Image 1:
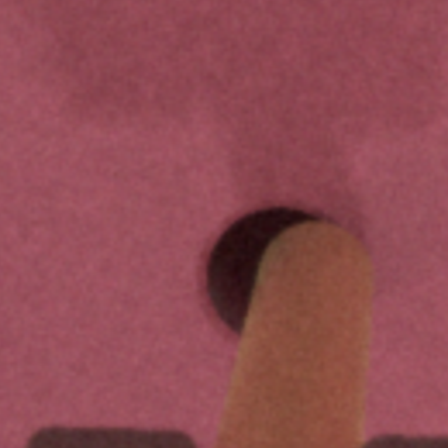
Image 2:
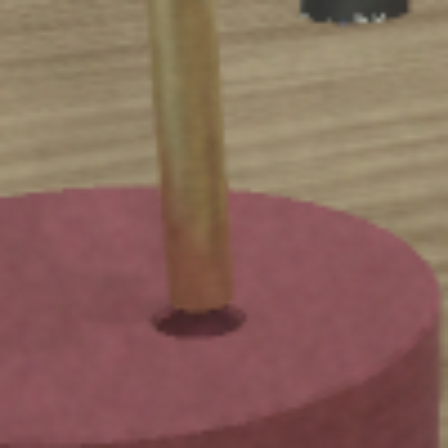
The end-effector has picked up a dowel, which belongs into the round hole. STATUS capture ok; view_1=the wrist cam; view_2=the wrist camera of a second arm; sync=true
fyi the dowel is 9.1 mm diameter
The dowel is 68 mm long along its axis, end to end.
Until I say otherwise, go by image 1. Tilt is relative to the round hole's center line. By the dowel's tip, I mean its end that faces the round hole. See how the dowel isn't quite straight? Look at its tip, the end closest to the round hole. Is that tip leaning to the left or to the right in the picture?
Right
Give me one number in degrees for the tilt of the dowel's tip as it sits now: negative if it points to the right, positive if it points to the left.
-3°
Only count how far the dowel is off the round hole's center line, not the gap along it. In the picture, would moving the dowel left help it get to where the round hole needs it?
Yes
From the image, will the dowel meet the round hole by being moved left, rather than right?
Yes
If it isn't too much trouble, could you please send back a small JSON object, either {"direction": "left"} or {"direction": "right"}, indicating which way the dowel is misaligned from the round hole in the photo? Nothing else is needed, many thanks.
{"direction": "right"}
